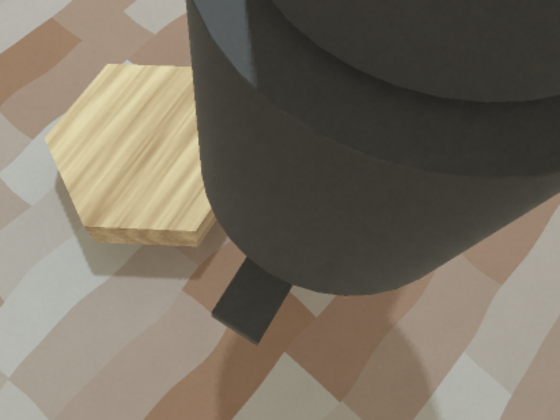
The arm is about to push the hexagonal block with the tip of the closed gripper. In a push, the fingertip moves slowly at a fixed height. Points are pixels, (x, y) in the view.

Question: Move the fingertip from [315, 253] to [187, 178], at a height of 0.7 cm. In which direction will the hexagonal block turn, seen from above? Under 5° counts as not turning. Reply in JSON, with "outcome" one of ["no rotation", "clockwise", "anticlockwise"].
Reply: {"outcome": "no rotation"}
